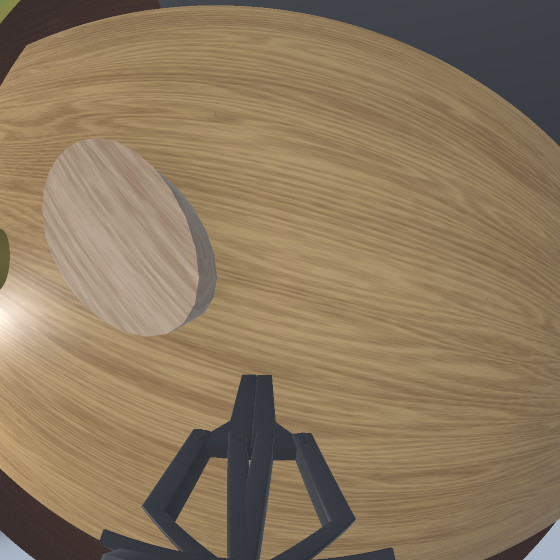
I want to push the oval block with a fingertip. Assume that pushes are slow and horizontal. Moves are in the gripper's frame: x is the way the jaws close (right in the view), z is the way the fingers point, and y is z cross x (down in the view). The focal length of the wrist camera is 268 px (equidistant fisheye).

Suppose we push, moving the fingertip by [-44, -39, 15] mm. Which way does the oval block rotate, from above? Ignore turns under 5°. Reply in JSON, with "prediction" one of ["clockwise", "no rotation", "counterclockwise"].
{"prediction": "no rotation"}

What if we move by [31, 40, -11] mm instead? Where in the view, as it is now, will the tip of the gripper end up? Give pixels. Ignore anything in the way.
[312, 441]
